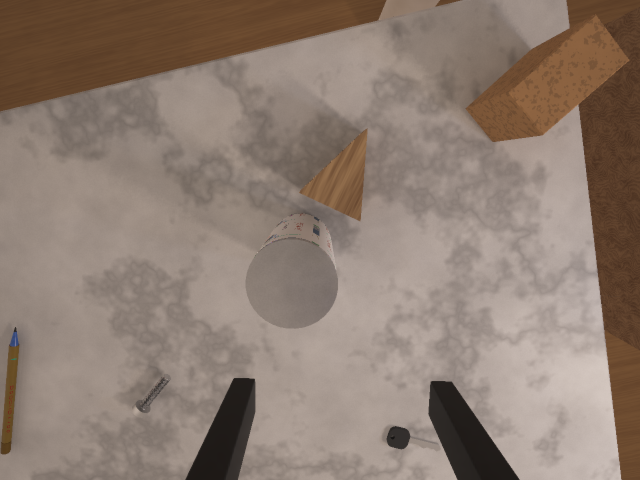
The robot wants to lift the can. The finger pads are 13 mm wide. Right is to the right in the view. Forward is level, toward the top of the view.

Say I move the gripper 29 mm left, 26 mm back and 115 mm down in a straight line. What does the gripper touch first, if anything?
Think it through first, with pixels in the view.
Path of the gripper's tip: [342, 397] to [287, 337]
Height above the table: 228 mm to 114 mm
Nothing is in the way.
Answer: Nothing
